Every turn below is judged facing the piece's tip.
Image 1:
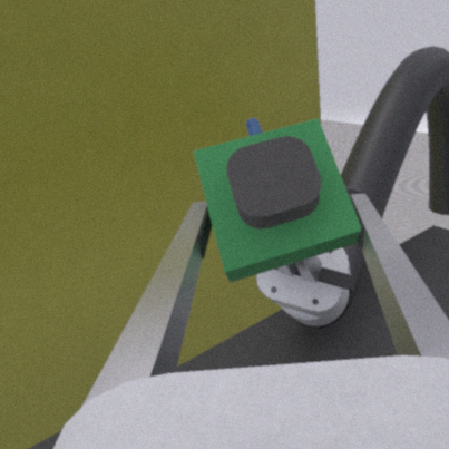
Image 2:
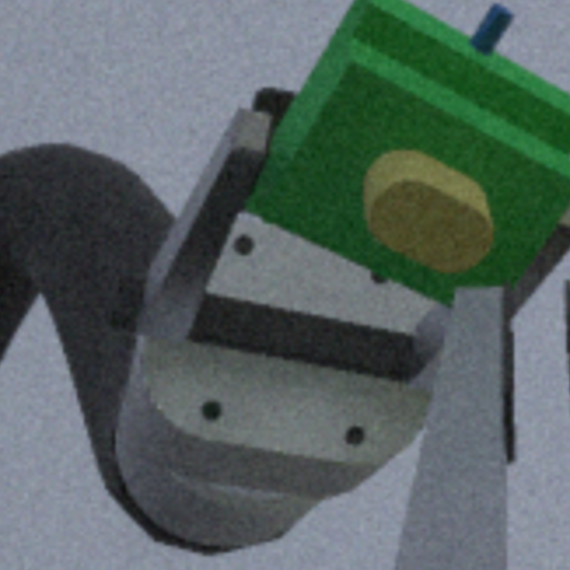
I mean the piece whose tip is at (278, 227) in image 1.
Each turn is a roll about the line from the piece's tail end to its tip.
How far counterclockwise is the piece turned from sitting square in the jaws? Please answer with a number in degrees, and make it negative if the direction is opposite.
-14
